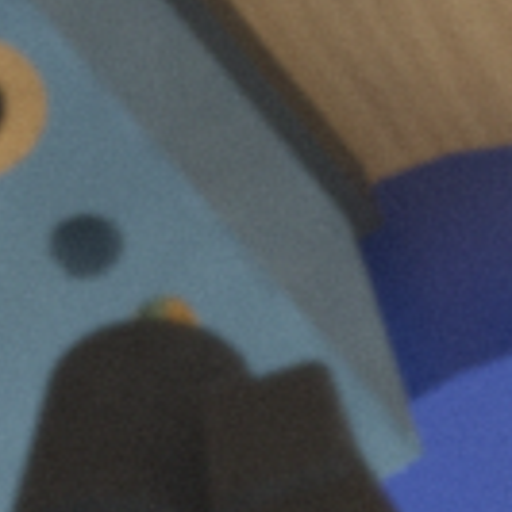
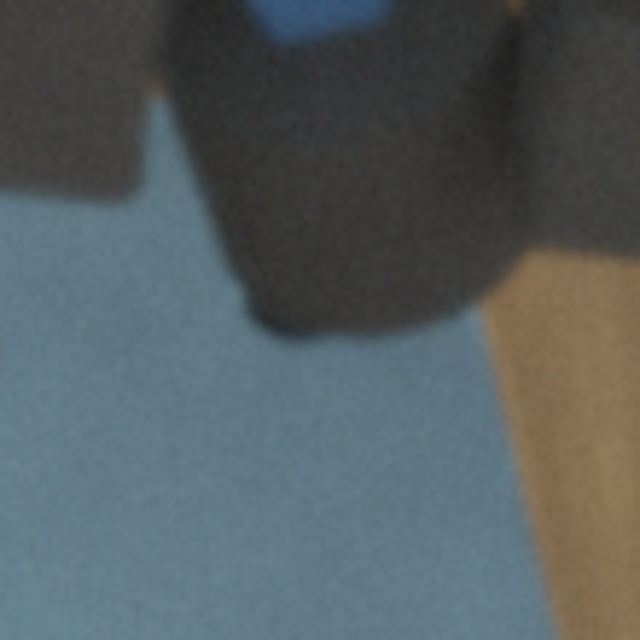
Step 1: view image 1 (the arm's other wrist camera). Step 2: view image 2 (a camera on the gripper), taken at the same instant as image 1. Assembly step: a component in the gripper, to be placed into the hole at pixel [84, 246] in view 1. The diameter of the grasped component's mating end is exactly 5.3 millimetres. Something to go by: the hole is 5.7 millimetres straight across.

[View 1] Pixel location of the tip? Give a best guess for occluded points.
x=168, y=313
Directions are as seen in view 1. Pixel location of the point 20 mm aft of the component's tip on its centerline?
x=129, y=495
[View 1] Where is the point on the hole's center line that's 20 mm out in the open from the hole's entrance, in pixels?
x=109, y=414
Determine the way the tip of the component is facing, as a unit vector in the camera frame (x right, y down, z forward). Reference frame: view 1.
[0.10, -0.48, 0.87]
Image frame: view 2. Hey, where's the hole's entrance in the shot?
x=295, y=289
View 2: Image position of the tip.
x=403, y=295
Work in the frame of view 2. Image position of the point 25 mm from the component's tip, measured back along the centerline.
x=336, y=43
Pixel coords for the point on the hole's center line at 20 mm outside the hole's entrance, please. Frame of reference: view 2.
x=332, y=139
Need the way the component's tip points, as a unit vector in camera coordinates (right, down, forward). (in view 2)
[0.20, 0.49, 0.85]
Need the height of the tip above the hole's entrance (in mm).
8 mm
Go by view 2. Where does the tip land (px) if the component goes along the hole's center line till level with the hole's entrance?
x=386, y=348
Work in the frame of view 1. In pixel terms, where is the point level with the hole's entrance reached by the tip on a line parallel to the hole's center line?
x=156, y=252
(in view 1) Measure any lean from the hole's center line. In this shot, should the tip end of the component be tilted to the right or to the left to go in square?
It should be tilted to the left.
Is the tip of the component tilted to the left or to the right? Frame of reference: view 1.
The tip is tilted to the right.
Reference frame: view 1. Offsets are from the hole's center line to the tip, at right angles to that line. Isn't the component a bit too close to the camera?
No
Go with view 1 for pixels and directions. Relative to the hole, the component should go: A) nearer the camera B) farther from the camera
A
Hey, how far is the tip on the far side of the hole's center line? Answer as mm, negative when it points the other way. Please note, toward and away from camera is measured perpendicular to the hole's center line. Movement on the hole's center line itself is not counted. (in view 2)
-2
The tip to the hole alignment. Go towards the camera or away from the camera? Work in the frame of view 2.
away
